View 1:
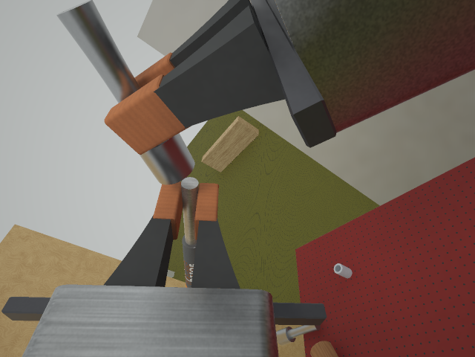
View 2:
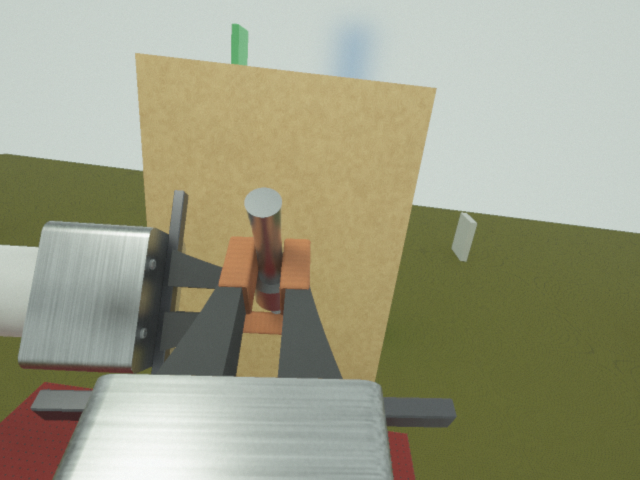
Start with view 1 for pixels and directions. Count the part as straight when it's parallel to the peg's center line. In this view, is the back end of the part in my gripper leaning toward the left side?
Yes
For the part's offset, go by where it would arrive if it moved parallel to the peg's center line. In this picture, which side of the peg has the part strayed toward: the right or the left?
It has strayed toward the left.
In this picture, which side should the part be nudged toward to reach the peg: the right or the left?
It should be nudged toward the right.
